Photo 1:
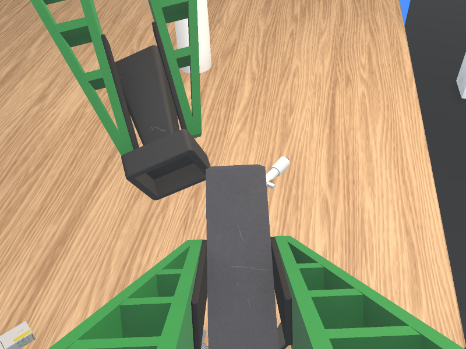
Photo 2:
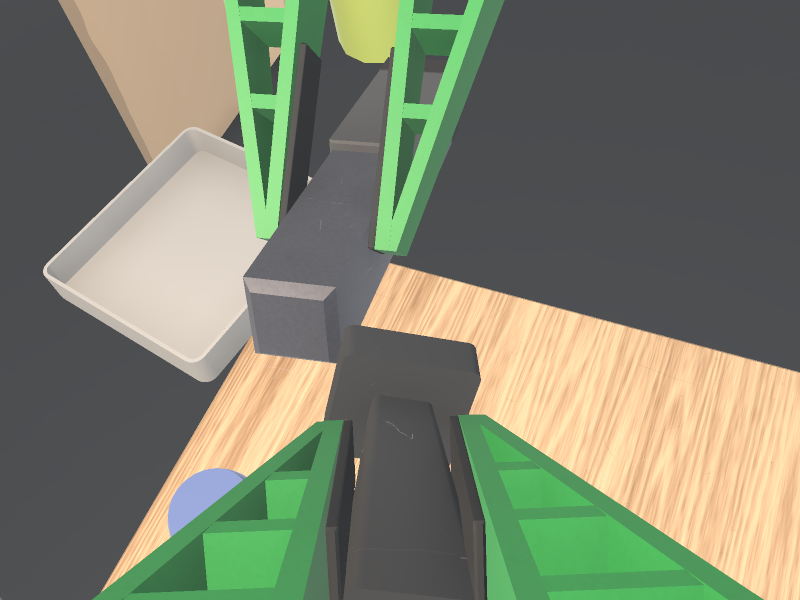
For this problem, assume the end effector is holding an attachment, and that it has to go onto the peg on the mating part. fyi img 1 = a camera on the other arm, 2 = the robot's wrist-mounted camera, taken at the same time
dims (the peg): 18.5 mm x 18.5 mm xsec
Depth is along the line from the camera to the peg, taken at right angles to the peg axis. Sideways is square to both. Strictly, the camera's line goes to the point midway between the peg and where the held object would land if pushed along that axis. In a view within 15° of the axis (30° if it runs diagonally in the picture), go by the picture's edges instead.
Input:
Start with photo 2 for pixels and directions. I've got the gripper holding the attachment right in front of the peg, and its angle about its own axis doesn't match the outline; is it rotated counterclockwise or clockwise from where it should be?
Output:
It's rotated 14° clockwise from where it should be.

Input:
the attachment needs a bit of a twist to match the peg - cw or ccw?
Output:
ccw

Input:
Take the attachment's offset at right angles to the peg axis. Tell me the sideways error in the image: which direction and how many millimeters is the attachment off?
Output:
Right, 23.0 mm

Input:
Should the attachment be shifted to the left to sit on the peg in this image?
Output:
Yes

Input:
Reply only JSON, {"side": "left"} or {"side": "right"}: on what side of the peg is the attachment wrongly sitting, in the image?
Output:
{"side": "right"}

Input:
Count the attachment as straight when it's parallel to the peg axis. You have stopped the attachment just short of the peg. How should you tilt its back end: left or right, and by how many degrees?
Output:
Left, 14°

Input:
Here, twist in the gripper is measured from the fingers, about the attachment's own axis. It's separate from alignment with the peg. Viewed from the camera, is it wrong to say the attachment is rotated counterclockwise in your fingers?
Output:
Yes

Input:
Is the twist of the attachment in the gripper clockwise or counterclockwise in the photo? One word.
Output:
clockwise

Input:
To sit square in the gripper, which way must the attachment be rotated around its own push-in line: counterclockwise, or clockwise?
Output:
It must be rotated counterclockwise, by 14 degrees.
